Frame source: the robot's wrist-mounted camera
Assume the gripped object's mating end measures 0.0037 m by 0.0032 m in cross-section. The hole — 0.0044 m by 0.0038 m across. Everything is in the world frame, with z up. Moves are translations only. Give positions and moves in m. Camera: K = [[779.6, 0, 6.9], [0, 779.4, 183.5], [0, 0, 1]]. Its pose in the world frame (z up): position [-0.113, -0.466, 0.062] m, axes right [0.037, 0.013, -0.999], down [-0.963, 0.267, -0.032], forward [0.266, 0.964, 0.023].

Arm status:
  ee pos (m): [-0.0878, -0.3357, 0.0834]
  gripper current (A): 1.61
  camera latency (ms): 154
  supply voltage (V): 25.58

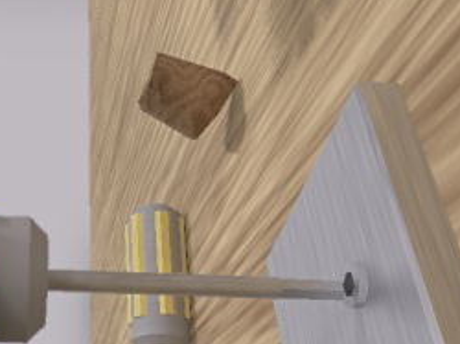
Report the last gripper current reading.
1.61 A

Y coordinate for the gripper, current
-0.3357 m
